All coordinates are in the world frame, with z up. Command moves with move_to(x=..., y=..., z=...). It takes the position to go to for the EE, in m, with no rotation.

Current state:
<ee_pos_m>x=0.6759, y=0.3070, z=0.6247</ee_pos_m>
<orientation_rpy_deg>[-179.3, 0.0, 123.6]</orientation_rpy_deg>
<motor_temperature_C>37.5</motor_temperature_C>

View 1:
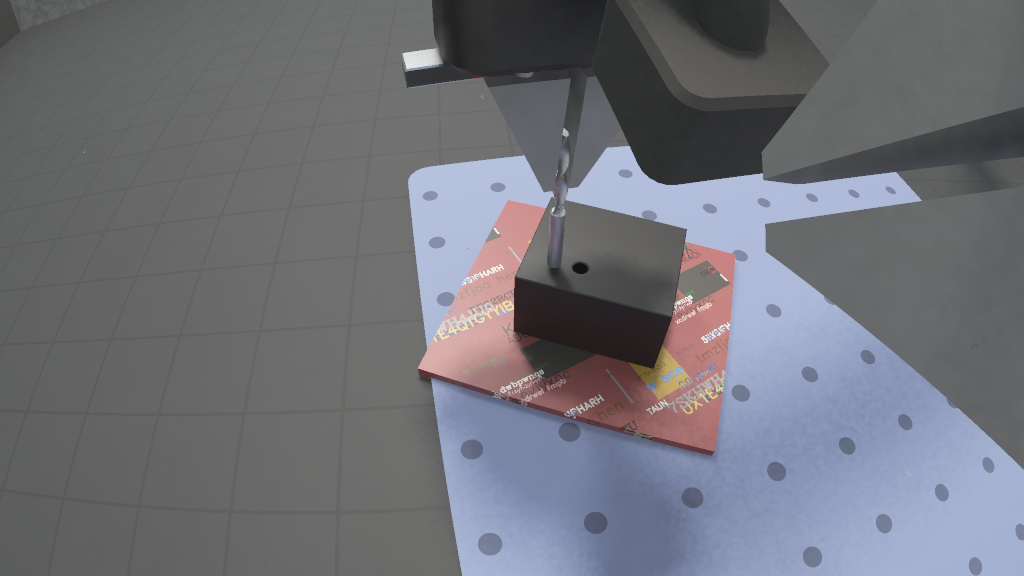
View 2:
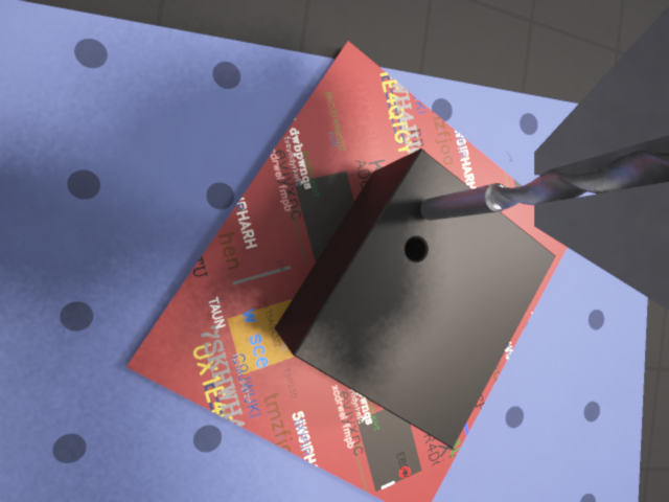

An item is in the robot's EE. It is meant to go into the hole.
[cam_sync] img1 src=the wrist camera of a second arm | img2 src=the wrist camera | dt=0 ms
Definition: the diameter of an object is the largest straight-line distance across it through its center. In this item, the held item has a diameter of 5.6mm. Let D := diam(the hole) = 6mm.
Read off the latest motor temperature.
37.5 C

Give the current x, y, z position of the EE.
x=0.6759, y=0.3070, z=0.6247

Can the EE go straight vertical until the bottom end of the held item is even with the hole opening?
move_to(x=0.6759, y=0.3070, z=0.6228)
